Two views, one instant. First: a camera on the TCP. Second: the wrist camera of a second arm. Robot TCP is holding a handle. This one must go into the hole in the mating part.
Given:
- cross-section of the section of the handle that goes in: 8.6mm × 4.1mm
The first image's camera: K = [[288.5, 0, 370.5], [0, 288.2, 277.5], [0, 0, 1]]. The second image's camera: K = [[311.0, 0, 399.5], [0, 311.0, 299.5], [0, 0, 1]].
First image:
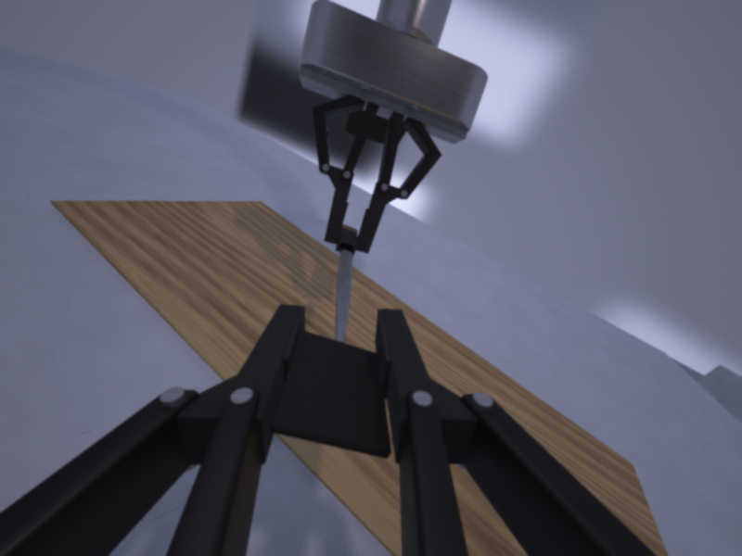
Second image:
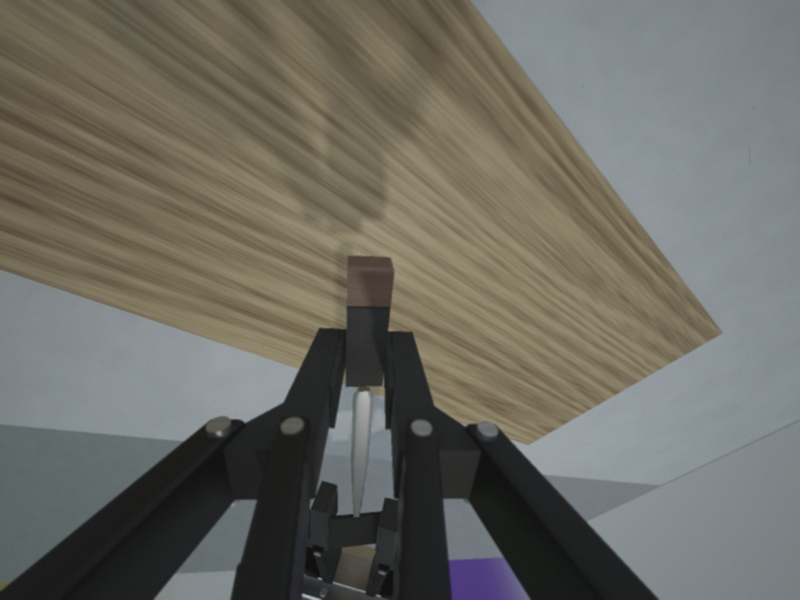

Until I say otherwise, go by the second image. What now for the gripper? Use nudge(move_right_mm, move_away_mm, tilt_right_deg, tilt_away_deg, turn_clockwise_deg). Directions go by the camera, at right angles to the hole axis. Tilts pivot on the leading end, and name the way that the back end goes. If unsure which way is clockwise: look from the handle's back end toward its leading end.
nudge(-0.3, -0.6, 0, 0, 0)
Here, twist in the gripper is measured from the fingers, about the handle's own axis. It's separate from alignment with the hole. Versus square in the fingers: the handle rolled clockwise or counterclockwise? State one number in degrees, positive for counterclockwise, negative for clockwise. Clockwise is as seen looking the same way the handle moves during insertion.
-18
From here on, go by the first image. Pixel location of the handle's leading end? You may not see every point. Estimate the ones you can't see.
(346, 252)
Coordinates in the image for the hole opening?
(346, 248)
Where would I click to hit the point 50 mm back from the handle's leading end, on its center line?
(344, 280)
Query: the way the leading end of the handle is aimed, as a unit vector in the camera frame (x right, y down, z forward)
[-0.06, -0.39, 0.92]
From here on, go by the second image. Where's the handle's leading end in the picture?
(363, 389)
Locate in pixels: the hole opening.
(363, 377)
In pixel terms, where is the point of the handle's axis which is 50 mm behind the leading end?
(359, 459)
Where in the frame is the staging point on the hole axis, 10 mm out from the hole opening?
(362, 394)
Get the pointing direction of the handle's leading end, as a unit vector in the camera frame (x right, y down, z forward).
[0.10, -0.84, -0.53]
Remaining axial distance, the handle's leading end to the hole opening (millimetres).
7.5 mm
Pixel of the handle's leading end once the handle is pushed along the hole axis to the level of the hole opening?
(364, 376)
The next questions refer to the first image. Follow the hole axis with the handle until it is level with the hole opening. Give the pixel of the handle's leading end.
(346, 248)
